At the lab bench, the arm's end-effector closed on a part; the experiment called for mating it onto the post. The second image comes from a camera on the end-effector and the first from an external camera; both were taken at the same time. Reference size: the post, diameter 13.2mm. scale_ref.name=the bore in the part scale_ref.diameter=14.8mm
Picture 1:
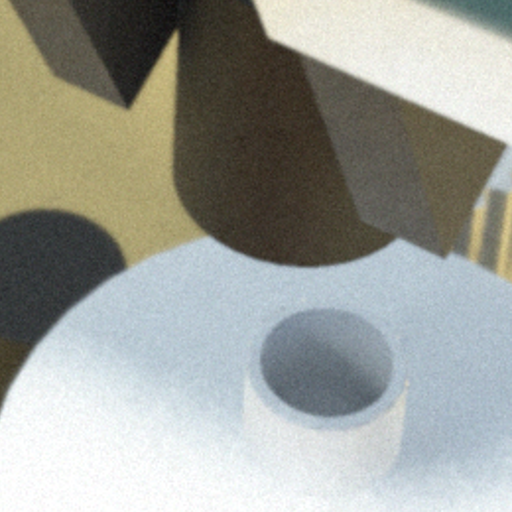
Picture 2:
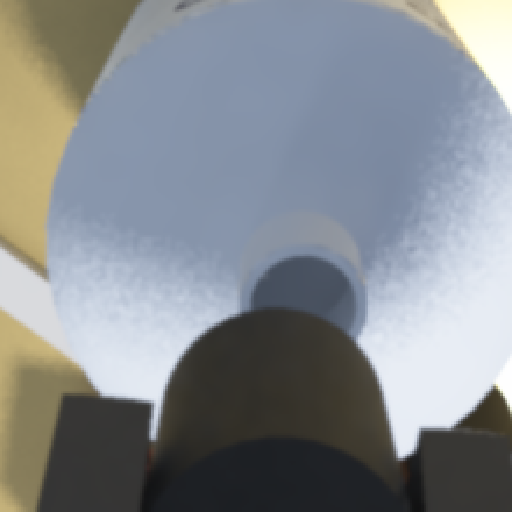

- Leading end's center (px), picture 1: [298, 174]
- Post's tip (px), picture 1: [326, 361]
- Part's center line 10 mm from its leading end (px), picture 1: [307, 80]
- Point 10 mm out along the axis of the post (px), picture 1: [332, 286]
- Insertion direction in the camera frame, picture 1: [0.05, 0.69, 0.72]
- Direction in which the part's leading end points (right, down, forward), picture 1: [0.01, 0.73, 0.68]
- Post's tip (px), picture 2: [303, 307]
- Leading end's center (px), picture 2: [273, 418]
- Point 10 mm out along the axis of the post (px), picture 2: [306, 351]
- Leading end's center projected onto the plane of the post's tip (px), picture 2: [271, 309]
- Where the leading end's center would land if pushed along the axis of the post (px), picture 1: [289, 349]
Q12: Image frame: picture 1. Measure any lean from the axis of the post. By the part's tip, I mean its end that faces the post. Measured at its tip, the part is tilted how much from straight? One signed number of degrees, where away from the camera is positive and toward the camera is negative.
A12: -4°
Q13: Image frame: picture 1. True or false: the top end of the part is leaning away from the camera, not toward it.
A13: True
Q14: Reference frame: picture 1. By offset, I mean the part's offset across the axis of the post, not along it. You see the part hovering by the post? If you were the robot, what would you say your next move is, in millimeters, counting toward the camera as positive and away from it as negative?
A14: +0.9 mm
